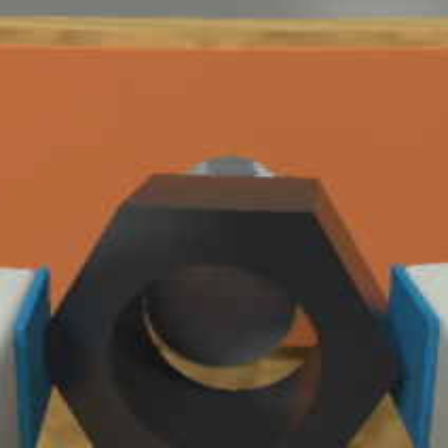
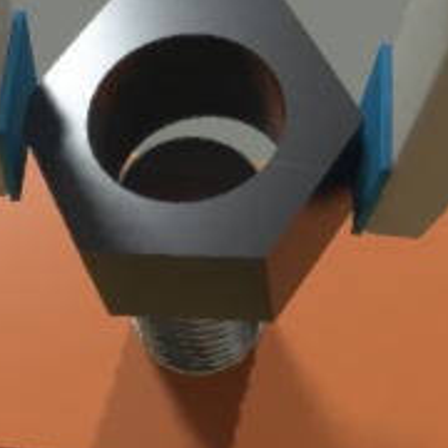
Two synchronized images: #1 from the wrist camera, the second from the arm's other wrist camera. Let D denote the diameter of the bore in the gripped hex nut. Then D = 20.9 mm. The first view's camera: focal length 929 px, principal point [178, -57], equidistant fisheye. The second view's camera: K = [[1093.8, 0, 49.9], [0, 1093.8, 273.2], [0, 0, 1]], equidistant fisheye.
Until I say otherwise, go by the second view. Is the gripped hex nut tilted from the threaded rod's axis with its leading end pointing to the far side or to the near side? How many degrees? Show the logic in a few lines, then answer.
If it were straight, the gripped hex nut would be seen about 26° from end-on
It's seen about 29° from end-on
Its back end leans 29 - 26 = 3° to the far side, so its leading end points to the near side
Answer: 3° to the near side
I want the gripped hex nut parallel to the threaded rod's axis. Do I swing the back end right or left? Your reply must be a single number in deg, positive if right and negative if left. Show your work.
Leading end at [203, 192]
10 mm back along its center line: [193, 148]
If it were straight, that would be at [201, 151]
The difference has a component of 8.1 px left
At about 9.19 px/mm, that's 8.1 / 9.19 = 0.9 mm
Its back end leans asin(0.9 / 10) = 5° that way, so its leading end points right
Answer: 5
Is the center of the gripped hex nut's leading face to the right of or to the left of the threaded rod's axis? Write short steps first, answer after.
Leading end at [203, 192], threaded rod at [191, 203]
Gap along the axis ≈ 3.1 mm
Pushed straight on, it lands at [204, 204]
Its miss has a component of 13.1 px right
Scale that way ≈ 8.37 px/mm
Offset = 13.1 / 8.37 = 1.6 mm
Answer: Right
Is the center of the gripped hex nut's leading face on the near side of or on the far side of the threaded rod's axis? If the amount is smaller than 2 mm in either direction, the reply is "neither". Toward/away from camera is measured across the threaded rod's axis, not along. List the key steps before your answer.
The second view: leading end at [203, 192], threaded rod at [191, 203]
The first view: leading end at [233, 308], threaded rod at [220, 299]
Let g be the gap along the axis, d the offset away from the second view's camera, and s the offset to the right in the second view
s ≈ 1.6 mm
In the second view it looks 1.1 mm out along the axis: 0.44 g + 0.9 d - 0.01 s = 1.1
In the first view it looks 1.0 mm out along the axis: 0.35 g - 0.91 d - 0.2 s = 1.0
Solving: g = 3.1 mm, d = -0.3 mm
Answer: neither
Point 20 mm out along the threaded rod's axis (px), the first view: [213, 368]
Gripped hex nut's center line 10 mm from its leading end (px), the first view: [222, 339]
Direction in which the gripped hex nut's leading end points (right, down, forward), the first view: [0.17, 0.06, 0.98]
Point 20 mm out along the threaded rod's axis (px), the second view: [184, 118]
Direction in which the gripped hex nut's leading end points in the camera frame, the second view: [0.23, 0.41, 0.88]
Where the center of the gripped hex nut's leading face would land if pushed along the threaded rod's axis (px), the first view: [233, 299]
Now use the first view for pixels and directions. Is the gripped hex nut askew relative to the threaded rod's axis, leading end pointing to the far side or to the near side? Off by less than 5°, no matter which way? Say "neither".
neither
